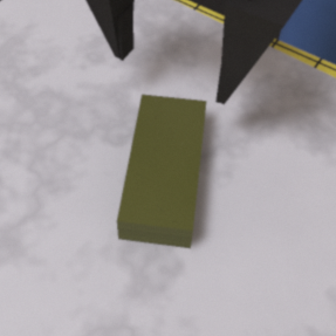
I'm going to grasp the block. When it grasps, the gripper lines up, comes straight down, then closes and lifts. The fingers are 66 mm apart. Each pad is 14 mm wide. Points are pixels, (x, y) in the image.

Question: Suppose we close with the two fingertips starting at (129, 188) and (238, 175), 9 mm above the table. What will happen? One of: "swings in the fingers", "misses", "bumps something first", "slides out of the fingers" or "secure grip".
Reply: bumps something first
